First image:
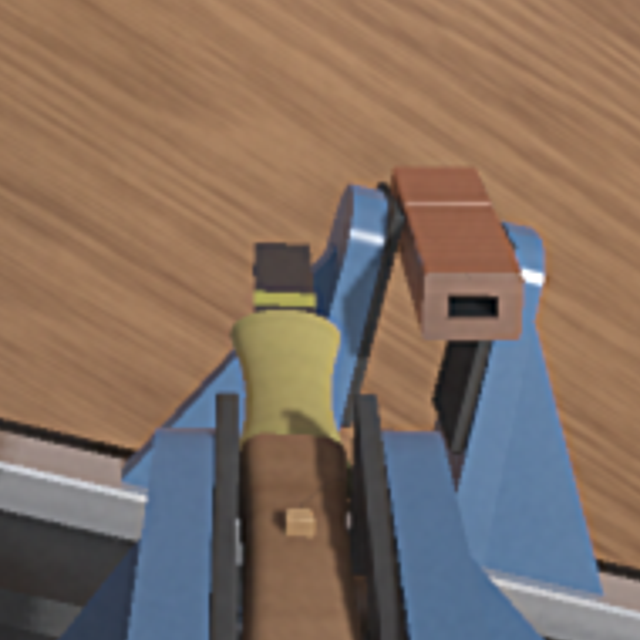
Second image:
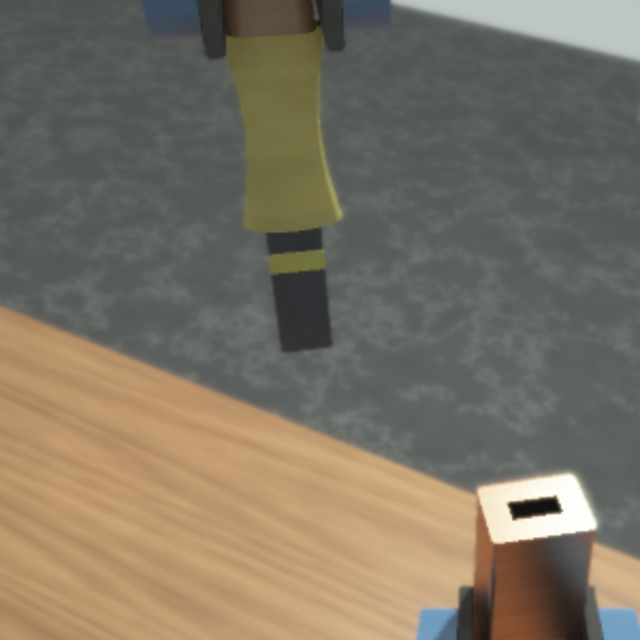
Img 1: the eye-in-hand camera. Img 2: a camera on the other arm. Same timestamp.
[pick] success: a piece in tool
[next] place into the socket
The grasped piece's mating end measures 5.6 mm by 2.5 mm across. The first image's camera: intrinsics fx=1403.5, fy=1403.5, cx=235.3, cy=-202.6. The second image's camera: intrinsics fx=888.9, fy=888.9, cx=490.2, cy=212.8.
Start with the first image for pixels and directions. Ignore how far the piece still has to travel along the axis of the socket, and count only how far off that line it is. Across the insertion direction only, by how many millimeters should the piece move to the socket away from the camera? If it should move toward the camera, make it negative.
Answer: +20.0 mm
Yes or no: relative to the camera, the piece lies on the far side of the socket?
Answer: No
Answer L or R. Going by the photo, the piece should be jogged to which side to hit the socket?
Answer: R
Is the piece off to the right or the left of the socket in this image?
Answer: The left
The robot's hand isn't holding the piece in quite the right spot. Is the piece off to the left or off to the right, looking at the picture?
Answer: It's off to the left.
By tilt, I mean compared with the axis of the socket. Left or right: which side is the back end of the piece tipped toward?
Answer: Left
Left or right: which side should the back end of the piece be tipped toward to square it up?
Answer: Right
